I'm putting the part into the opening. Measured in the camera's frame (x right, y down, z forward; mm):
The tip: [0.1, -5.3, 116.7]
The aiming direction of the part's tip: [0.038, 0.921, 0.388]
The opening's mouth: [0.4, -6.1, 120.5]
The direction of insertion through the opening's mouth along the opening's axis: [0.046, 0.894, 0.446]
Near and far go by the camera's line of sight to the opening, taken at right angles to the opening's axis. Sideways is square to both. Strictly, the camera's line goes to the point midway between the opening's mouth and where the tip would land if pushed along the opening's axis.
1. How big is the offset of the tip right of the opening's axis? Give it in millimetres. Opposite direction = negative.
-0.3

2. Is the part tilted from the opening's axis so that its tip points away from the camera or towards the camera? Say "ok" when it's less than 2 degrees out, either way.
Towards

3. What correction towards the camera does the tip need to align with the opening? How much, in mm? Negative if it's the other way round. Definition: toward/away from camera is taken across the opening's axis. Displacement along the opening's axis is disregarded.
-3.7
